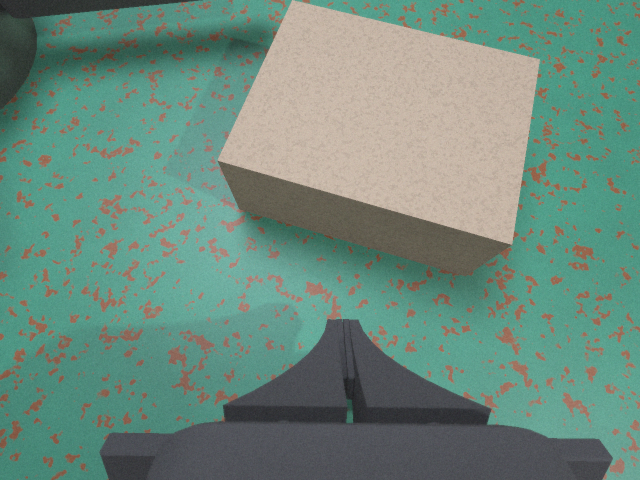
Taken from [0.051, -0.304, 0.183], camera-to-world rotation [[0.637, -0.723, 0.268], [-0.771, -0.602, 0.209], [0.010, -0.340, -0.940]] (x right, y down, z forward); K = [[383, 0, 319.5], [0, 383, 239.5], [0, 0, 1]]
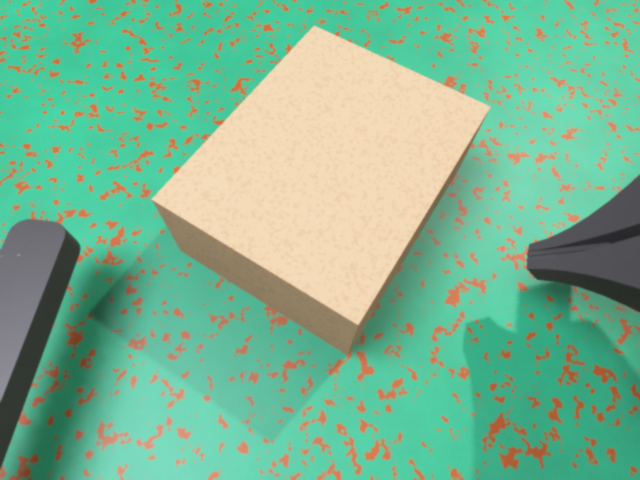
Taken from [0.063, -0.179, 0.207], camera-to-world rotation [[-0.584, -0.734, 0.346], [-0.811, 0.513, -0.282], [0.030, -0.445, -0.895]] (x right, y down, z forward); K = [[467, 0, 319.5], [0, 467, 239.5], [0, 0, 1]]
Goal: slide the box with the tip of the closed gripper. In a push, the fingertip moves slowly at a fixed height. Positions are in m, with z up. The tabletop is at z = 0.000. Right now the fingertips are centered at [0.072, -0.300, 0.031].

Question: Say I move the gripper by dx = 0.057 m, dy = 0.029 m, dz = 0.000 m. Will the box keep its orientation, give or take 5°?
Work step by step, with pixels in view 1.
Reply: The push goes from [342, 328] to [371, 186].
In view 1, it goes mostly up.
The center of mass is at [379, 139]. Projected to the push's height, it's at [381, 130].
The push's line passes through the center of mass.
Pushing up, through the center of mass, slides it with almost no turn.
Answer: Yes.
